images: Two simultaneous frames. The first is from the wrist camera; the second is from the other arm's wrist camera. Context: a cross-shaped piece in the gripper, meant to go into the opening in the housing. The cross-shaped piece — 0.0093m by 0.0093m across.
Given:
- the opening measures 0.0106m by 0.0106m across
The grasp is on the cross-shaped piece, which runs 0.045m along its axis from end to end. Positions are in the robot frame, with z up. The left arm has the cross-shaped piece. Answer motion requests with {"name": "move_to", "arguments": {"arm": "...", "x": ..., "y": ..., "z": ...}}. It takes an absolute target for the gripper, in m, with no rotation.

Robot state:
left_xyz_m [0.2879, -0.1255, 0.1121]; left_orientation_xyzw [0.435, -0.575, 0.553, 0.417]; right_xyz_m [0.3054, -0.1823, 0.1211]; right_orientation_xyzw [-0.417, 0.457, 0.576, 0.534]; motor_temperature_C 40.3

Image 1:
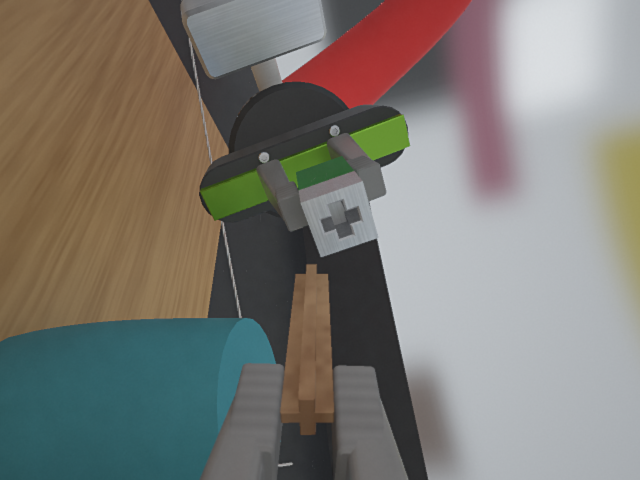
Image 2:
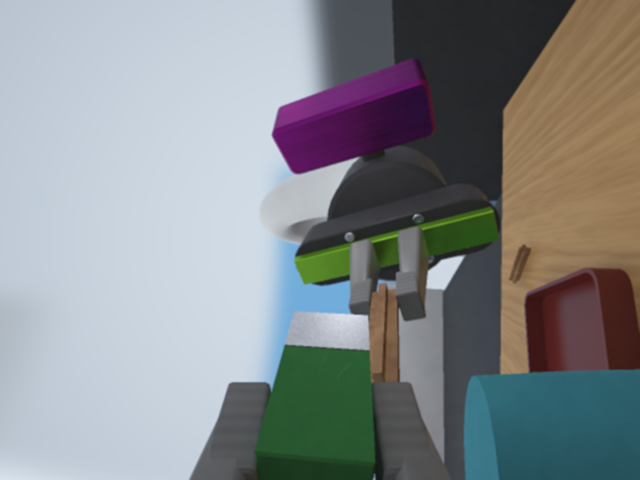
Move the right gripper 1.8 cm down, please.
{"name": "move_to", "arguments": {"arm": "right", "x": 0.3054, "y": -0.1823, "z": 0.1031}}

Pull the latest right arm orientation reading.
[-0.417, 0.457, 0.576, 0.534]
